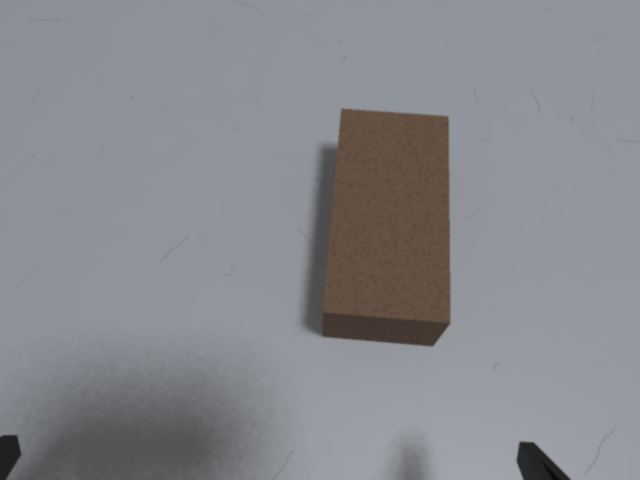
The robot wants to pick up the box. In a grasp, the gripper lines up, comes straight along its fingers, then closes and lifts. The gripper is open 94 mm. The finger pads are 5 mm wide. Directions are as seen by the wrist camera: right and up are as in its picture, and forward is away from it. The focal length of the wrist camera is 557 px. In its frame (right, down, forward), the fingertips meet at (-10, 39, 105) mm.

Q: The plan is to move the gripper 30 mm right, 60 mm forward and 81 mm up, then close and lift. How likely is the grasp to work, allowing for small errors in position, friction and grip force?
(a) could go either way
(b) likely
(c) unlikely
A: c

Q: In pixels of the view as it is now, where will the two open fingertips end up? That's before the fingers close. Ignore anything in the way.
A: (230, 96) and (548, 99)
